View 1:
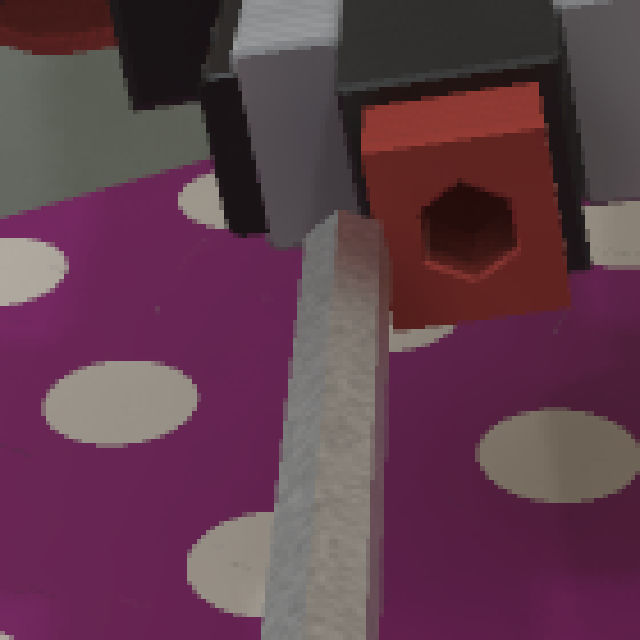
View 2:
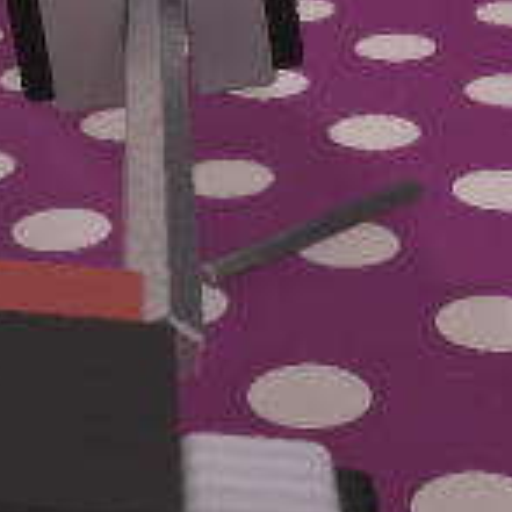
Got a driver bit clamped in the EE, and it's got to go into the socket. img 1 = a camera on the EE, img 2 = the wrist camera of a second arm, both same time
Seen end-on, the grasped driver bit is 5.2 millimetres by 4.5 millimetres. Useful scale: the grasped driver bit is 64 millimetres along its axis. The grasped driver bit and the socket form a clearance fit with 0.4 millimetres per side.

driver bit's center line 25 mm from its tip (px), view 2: (158, 160)
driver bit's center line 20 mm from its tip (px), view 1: (336, 416)
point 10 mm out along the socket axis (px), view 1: (471, 309)
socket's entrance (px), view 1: (467, 231)
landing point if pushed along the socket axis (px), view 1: (348, 245)
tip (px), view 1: (348, 247)
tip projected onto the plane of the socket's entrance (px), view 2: (163, 356)
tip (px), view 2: (163, 355)
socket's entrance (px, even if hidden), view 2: (44, 349)
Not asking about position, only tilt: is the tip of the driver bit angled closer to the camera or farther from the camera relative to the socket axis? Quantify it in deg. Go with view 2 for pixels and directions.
0 degrees
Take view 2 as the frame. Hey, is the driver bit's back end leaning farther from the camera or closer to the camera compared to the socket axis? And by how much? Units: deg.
0 degrees
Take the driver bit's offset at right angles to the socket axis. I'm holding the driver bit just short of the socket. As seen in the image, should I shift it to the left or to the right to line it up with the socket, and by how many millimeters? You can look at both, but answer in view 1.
To the right, 6.9 mm
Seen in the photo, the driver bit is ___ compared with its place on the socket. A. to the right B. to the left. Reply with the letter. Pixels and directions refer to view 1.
B
